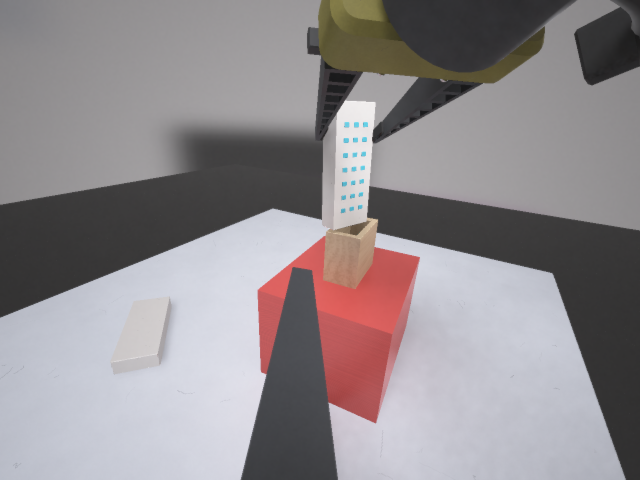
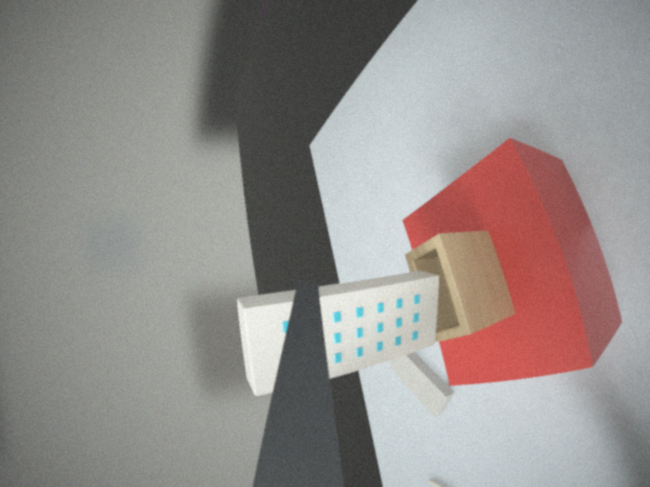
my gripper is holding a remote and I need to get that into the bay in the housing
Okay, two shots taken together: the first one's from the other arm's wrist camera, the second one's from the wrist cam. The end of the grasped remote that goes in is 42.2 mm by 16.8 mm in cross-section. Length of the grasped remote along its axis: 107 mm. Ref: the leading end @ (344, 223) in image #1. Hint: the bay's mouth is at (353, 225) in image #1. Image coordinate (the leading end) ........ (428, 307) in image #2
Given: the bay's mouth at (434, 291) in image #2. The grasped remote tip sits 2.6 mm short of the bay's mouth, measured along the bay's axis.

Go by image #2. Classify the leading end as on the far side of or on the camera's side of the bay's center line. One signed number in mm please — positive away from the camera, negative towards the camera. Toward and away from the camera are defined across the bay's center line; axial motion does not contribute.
+6

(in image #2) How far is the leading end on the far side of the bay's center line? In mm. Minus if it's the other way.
+6
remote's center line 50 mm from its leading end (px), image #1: (347, 171)
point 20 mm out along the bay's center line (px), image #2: (409, 297)
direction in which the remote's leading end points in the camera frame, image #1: [-0.01, 0.92, 0.38]
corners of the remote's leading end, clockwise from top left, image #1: (322, 225), (354, 217), (365, 221), (333, 230)
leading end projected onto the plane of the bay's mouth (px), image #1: (344, 226)

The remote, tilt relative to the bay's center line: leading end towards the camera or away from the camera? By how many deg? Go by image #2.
towards, 2 deg

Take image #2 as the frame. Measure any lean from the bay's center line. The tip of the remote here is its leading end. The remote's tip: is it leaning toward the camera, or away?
toward
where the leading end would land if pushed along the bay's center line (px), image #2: (430, 306)

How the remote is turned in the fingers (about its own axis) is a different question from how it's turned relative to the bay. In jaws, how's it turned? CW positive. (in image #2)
-26°

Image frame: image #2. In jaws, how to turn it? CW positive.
+26°

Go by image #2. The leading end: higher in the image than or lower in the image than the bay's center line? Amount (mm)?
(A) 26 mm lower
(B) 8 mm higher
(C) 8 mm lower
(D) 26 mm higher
C

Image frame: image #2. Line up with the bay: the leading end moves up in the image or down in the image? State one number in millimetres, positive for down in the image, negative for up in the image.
-8
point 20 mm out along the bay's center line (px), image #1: (355, 205)

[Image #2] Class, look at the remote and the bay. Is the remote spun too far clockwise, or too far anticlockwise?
clockwise

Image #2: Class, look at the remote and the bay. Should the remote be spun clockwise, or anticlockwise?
anticlockwise

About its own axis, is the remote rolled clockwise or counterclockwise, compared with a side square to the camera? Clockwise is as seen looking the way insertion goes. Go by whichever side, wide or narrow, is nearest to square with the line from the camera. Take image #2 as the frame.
clockwise
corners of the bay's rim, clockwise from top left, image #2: (412, 260), (434, 248), (458, 325), (433, 332)

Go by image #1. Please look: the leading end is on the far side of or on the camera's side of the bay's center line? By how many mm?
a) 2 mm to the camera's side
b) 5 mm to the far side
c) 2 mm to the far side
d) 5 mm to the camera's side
d

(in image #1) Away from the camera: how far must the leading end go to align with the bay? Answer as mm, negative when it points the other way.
+5
